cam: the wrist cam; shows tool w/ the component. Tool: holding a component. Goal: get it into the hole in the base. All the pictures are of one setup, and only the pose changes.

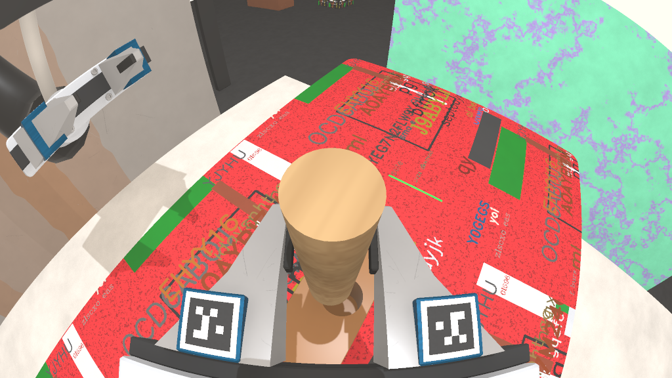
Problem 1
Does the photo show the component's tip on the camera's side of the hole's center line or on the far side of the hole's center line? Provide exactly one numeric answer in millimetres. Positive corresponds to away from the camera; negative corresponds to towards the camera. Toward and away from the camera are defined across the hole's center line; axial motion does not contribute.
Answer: 3.3
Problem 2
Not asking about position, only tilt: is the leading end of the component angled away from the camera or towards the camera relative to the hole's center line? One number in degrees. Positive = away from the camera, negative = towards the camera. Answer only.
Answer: 6
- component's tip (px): (330, 284)
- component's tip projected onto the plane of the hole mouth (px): (330, 289)

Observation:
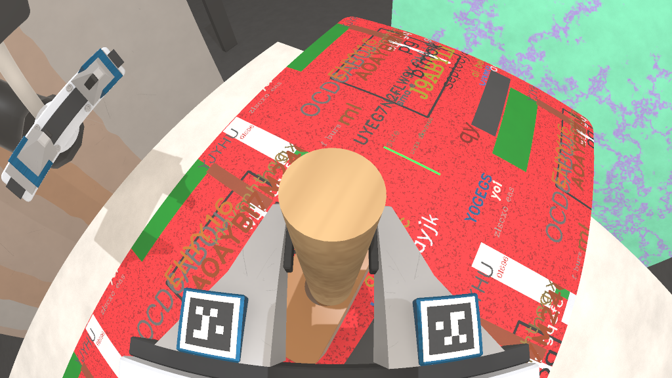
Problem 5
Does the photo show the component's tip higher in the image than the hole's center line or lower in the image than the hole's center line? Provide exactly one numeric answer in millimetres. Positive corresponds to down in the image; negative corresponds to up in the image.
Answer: 0.6
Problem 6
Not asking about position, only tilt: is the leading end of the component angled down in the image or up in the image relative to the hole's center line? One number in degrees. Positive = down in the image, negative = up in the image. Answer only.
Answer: 5
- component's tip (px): (330, 284)
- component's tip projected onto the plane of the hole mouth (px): (332, 287)

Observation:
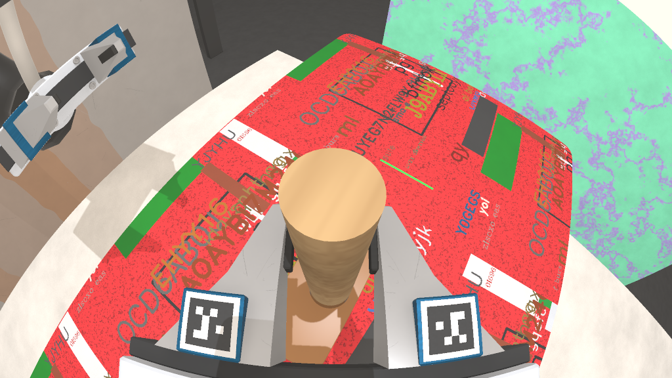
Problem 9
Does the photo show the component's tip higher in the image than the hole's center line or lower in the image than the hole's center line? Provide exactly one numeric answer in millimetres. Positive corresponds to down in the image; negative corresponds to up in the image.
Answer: 0.1
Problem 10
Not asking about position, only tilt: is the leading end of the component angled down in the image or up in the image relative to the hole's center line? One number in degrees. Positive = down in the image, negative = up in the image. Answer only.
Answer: 1
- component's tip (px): (330, 284)
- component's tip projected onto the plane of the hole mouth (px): (329, 288)

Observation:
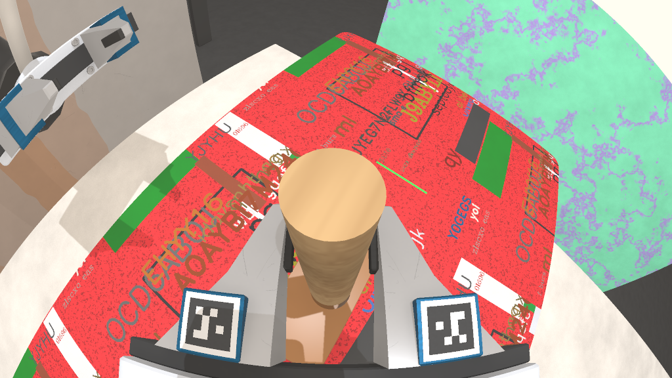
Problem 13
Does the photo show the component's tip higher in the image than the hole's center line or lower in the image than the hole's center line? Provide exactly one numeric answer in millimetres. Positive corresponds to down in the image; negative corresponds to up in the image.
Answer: -0.5
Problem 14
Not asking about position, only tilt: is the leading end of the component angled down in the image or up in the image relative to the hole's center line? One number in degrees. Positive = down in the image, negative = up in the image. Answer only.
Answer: 2
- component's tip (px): (330, 284)
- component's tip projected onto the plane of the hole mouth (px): (327, 288)

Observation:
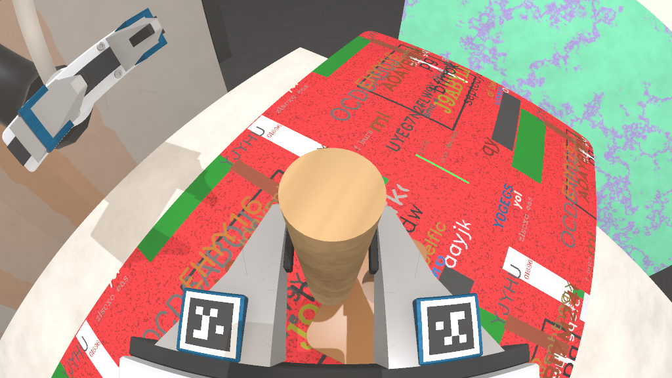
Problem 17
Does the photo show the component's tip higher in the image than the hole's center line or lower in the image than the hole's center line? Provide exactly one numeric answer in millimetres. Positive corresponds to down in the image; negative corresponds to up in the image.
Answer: 0.0
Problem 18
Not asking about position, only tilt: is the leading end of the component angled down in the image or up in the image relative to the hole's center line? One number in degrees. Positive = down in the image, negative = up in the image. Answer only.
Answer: 0
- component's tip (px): (330, 284)
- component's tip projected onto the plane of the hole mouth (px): (330, 285)
